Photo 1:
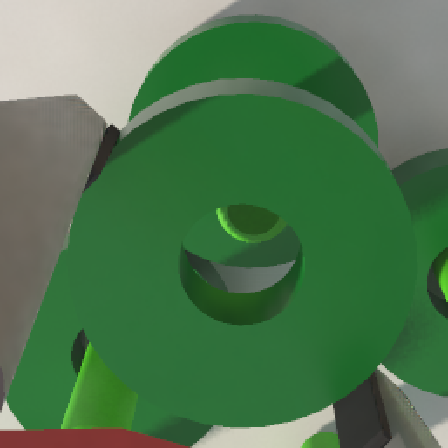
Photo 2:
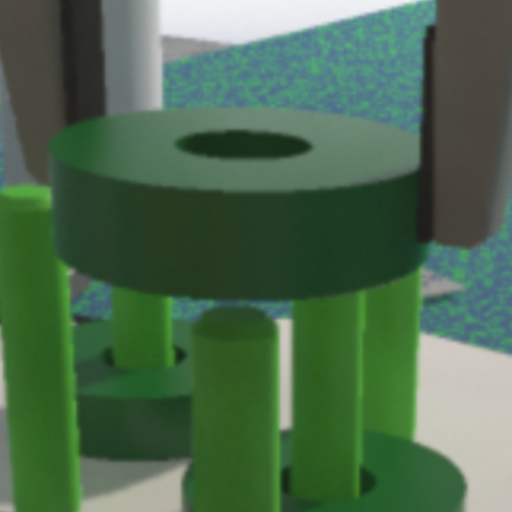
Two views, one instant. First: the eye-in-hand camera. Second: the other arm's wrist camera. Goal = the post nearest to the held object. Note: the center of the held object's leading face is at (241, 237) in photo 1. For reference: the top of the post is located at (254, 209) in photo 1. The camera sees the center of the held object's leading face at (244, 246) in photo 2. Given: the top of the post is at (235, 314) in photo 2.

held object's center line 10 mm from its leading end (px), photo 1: (241, 257)
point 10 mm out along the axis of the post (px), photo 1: (254, 227)
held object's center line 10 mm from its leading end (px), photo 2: (243, 170)
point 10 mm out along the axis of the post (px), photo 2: (234, 240)
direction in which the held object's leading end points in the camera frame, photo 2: [-0.04, 0.90, 0.43]
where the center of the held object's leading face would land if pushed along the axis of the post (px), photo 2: (245, 308)
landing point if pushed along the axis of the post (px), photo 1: (241, 222)
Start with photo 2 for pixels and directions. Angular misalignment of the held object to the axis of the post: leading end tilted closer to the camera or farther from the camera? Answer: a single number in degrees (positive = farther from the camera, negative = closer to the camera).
-0.2
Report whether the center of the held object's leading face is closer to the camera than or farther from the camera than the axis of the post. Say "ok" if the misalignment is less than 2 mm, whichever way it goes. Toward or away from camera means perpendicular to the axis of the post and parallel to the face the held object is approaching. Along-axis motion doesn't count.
farther
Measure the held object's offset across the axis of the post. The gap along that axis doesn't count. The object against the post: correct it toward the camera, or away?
toward the camera
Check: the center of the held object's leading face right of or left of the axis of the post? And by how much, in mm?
1.3 mm right
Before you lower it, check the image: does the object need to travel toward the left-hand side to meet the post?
Yes
